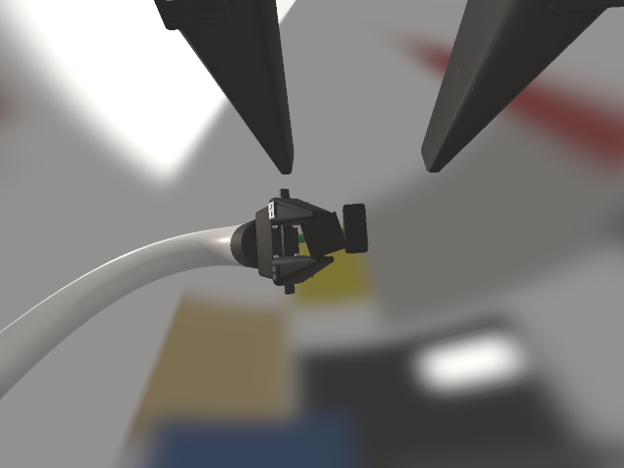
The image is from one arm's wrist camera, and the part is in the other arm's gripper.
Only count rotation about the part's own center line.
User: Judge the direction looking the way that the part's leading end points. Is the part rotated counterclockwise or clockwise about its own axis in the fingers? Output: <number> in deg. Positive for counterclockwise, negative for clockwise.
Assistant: -15

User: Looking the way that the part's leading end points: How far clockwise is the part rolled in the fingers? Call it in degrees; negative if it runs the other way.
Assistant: +15

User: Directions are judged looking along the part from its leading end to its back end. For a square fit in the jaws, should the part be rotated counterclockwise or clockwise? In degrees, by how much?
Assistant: clockwise, 15°

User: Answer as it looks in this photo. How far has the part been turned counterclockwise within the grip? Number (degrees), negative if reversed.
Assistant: +15
